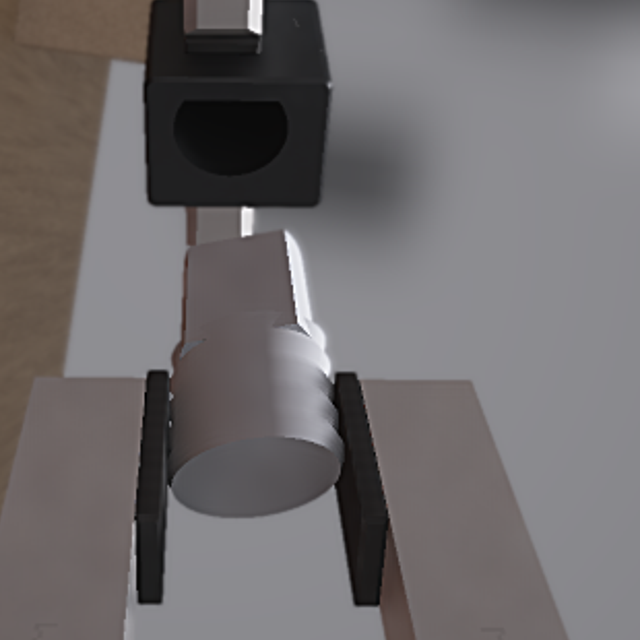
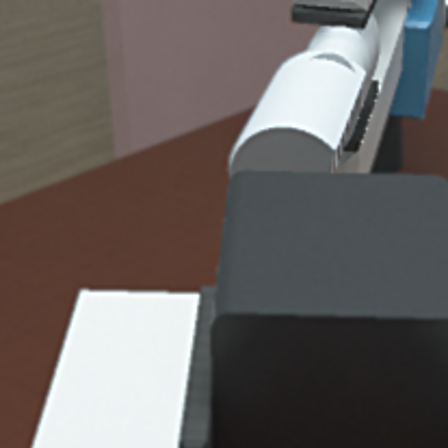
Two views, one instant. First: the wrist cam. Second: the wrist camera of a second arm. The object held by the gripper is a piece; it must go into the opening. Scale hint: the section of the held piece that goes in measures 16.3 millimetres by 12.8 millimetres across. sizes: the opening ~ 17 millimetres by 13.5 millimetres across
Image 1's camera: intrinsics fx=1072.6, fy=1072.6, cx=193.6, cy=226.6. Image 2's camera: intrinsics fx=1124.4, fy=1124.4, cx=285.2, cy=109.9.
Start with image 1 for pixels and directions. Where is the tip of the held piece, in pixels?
(242, 265)
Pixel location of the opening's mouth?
(230, 129)
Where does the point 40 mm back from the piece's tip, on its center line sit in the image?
(253, 452)
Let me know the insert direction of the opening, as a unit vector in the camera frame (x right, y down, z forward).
[0.01, -0.62, 0.78]
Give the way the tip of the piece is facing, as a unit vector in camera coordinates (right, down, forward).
[0.01, -0.46, 0.89]
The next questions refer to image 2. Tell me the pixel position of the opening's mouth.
(363, 285)
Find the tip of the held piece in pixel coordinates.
(288, 181)
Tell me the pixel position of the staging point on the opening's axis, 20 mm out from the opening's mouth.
(356, 195)
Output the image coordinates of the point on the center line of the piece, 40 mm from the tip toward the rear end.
(341, 61)
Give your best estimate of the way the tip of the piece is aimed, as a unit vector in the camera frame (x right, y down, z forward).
[-0.21, 0.42, -0.88]
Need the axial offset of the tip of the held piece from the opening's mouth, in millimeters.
21 mm
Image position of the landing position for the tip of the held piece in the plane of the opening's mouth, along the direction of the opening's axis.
(286, 272)
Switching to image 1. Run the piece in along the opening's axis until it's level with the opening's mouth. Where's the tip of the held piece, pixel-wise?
(239, 176)
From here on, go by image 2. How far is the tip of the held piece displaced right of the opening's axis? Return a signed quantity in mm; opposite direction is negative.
-8
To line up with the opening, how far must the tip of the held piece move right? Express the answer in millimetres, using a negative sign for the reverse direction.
8
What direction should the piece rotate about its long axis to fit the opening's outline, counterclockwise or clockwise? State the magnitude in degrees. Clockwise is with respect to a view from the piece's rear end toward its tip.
clockwise, 12°
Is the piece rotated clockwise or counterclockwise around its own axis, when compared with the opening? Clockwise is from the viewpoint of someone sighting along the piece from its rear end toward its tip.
counterclockwise
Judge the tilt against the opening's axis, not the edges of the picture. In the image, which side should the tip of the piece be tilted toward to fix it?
Right
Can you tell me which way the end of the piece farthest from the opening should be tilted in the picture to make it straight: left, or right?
Left
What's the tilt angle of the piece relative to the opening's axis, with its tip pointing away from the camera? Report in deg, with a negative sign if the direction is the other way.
-1
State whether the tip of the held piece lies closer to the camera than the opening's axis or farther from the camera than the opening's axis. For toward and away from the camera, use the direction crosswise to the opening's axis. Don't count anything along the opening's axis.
closer
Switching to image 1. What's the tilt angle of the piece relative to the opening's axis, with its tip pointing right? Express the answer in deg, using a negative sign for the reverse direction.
-1
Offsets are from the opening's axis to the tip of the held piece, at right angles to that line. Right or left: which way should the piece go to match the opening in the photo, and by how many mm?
Left, 1 mm
